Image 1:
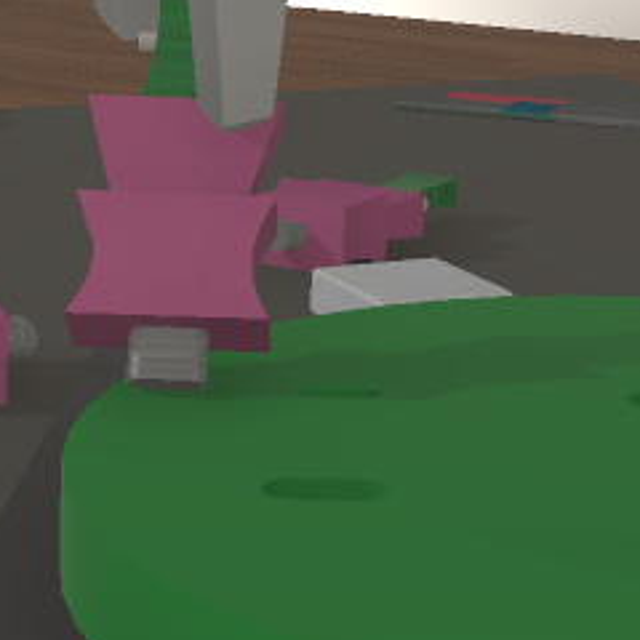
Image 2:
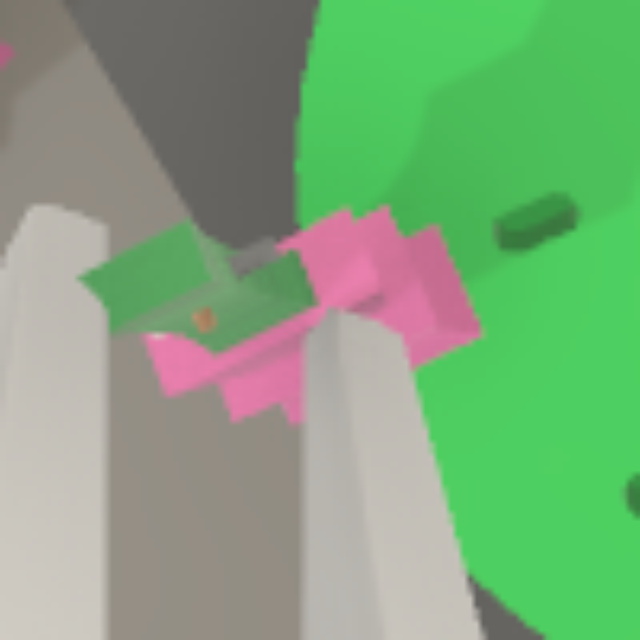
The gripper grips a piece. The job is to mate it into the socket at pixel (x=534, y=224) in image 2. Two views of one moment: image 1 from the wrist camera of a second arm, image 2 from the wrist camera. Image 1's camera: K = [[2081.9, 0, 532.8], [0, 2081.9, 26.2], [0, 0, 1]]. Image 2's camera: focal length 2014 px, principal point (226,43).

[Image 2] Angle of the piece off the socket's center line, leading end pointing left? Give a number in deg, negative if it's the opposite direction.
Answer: -18
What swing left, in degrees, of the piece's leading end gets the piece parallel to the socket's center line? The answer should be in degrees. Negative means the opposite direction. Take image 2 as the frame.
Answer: 18
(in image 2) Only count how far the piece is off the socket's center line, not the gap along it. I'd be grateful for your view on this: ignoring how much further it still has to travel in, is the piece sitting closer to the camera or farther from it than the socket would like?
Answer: farther
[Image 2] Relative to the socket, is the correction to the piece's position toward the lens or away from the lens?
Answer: Toward the lens
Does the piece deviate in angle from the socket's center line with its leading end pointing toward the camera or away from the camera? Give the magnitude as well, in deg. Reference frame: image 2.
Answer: 28° away
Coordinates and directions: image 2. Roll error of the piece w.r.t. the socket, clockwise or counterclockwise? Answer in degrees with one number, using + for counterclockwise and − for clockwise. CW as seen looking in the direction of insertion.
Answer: 2
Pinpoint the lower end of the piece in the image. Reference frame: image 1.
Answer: (165,384)
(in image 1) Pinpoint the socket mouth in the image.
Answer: (339,392)
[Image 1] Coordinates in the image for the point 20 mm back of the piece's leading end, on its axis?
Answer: (179,212)
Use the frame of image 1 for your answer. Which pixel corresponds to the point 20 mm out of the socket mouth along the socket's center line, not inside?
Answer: (345,215)
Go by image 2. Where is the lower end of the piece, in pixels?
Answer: (383,330)
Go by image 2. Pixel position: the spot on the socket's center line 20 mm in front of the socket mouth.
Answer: (530,311)
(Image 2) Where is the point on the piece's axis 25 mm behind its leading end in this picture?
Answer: (289,310)
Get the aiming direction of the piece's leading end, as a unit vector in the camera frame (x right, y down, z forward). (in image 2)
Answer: [0.41, 0.20, 0.89]
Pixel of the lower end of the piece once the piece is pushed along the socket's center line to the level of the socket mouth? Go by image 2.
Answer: (384,324)
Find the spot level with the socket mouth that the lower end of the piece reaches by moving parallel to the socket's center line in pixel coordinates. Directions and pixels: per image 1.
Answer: (165,395)
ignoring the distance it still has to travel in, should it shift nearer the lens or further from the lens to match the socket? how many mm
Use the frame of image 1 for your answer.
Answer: further from the lens, 1.8 mm
